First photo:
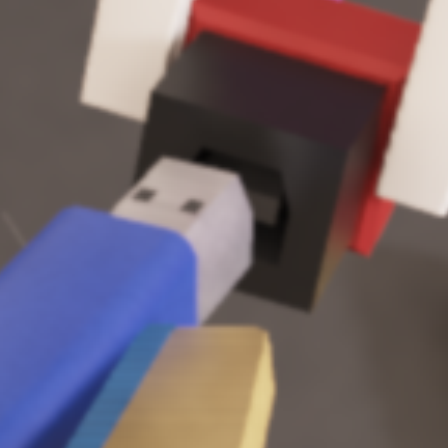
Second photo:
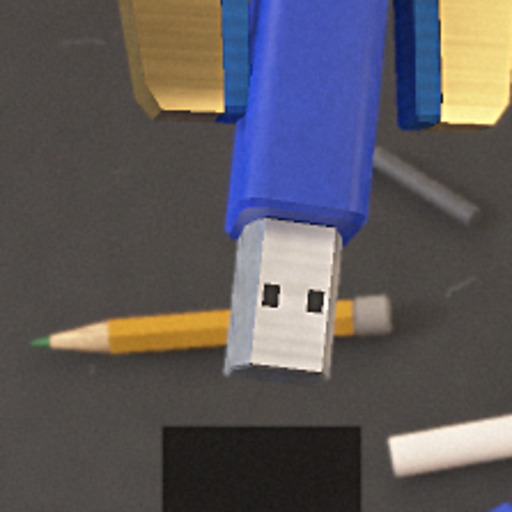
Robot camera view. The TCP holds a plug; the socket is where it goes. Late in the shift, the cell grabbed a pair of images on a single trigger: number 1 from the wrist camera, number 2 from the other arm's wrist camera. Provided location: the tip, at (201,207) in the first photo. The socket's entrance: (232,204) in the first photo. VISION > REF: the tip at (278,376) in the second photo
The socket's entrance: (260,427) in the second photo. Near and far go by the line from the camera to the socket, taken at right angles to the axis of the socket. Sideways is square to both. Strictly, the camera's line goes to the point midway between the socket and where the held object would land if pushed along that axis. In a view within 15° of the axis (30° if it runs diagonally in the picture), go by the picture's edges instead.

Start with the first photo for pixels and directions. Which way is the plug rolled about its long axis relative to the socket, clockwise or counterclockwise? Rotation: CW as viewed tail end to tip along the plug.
Counterclockwise
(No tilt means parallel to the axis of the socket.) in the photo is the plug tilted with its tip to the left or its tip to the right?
right
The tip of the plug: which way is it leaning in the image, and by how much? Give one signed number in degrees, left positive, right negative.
-4.1°
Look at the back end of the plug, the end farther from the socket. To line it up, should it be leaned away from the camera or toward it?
Toward it
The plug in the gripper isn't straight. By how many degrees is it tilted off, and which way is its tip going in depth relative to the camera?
6.9°, tip toward the camera
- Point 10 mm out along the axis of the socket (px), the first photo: (192,263)
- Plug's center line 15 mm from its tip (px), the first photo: (110,309)
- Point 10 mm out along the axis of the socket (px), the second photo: (260,304)
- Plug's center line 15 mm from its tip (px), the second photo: (296,196)
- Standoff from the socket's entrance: 0.40 cm
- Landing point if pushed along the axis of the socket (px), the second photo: (278,426)
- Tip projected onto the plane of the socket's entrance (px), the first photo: (217,185)
